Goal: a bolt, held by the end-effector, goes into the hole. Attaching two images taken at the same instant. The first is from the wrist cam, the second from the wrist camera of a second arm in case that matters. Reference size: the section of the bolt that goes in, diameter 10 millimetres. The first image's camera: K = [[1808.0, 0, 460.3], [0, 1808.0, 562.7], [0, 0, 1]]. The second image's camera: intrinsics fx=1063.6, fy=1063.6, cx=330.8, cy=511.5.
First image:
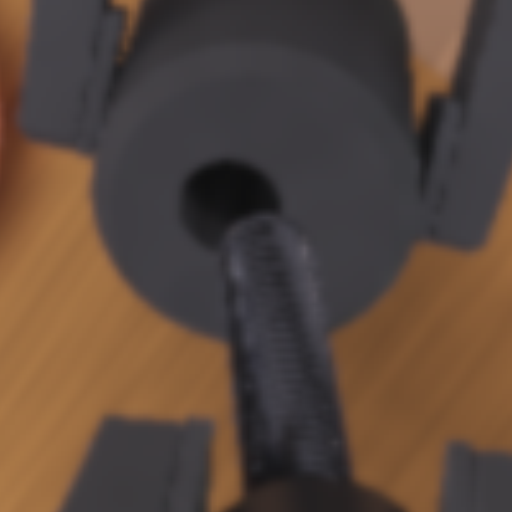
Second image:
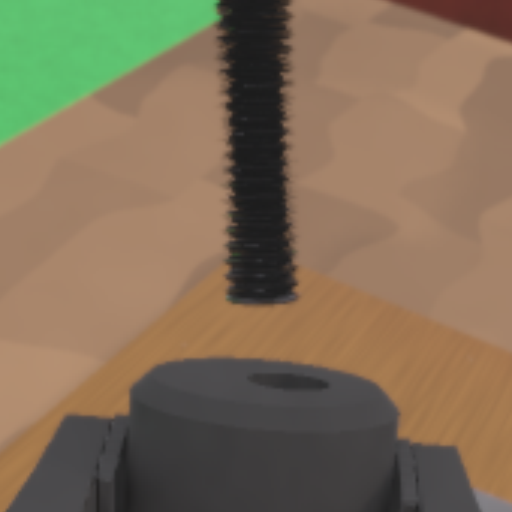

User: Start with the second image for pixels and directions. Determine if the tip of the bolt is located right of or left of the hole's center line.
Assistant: Left
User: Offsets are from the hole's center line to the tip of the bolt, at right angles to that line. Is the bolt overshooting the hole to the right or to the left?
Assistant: left
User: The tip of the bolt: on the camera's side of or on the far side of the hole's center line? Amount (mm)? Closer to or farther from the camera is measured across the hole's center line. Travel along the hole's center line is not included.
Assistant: 0.8 mm to the camera's side
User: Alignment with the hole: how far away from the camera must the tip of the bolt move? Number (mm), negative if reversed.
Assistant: 0.8
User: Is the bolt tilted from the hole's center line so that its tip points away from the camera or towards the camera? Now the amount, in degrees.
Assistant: 1.0 degrees away
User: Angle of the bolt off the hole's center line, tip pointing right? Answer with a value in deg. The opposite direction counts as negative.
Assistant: 6.1
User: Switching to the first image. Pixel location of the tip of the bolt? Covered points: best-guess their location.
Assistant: (266, 255)
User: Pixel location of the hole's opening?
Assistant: (230, 208)
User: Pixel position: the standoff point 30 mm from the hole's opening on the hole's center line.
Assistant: (211, 345)
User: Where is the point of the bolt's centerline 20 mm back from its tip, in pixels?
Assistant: (279, 352)
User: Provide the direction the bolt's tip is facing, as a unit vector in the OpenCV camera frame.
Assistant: [-0.15, -0.60, 0.79]
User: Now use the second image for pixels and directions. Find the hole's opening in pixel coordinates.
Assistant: (288, 381)
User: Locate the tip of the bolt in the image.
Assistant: (262, 300)
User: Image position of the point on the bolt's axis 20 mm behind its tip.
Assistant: (257, 137)
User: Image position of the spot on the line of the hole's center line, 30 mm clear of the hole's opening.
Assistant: (308, 145)
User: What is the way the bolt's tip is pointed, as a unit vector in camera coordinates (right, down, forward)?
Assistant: [0.01, 0.95, 0.33]
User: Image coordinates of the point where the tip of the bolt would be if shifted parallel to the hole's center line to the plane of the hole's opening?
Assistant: (256, 379)
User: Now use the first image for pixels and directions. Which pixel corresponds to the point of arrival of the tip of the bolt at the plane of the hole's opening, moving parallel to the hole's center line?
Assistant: (270, 211)
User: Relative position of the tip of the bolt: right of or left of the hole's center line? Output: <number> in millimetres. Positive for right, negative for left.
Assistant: 4.3
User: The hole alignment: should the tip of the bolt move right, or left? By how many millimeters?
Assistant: 4.3 mm left
